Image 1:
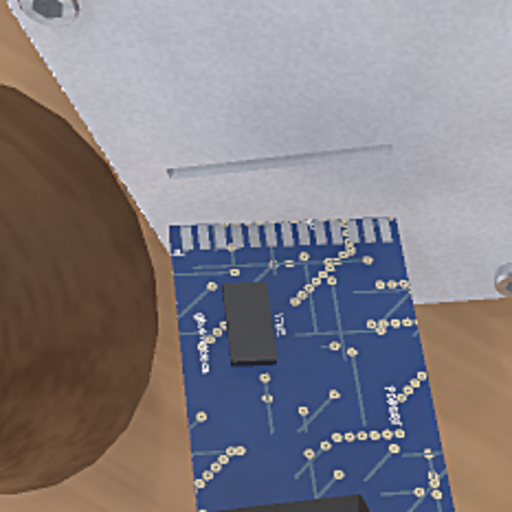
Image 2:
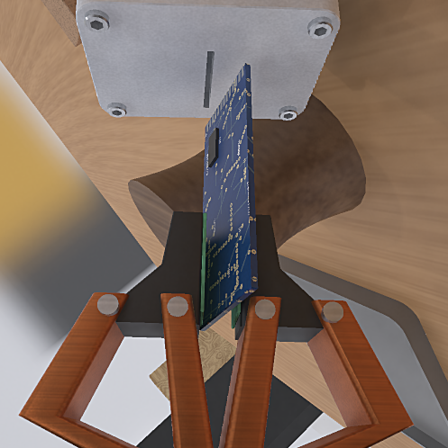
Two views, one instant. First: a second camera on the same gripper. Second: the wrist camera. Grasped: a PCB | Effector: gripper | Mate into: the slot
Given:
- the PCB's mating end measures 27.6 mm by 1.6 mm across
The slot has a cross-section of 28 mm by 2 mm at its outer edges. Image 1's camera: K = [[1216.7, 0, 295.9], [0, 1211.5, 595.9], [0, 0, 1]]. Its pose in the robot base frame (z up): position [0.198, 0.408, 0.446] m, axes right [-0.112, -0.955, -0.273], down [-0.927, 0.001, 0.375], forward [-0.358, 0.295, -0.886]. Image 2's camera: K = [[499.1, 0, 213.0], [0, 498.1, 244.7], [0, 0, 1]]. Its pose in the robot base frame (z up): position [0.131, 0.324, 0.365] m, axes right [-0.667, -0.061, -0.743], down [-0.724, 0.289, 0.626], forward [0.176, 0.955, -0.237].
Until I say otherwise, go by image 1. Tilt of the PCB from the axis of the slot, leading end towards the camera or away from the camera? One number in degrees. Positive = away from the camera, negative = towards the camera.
7
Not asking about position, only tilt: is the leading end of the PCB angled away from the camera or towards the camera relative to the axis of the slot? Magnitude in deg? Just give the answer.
Away, 7°
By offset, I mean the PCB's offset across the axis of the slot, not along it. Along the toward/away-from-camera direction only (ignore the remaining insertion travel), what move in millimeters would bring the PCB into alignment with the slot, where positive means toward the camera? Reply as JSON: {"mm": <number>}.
{"mm": 5.1}
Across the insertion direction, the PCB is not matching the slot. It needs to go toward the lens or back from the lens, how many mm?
Toward the lens, 5.1 mm.
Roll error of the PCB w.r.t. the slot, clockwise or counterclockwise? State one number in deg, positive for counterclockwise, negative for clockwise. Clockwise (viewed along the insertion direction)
-21
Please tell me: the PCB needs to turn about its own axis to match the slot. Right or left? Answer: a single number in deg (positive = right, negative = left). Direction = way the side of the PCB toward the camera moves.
-21
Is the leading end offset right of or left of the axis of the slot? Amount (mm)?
Right, 1.5 mm
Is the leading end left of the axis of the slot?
No
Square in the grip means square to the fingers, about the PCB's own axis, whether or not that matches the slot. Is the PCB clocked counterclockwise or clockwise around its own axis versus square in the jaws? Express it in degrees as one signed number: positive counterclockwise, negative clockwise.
-22
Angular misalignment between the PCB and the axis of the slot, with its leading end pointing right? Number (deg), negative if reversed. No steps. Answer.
-12
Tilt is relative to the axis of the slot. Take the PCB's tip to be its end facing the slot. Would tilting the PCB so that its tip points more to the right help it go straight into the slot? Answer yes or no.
yes
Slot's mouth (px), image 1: (277, 162)
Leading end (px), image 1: (283, 224)
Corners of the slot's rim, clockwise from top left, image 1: (165, 169), (391, 143), (395, 154), (171, 179)
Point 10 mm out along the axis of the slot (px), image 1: (268, 233)
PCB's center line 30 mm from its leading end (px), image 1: (314, 433)
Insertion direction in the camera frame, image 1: [0.09, -0.95, 0.31]
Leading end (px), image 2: (226, 97)
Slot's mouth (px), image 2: (208, 82)
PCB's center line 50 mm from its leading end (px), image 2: (226, 240)
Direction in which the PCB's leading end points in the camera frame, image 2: [0.01, -0.86, 0.51]
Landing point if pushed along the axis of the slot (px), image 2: (225, 83)
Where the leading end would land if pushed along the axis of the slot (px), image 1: (286, 190)
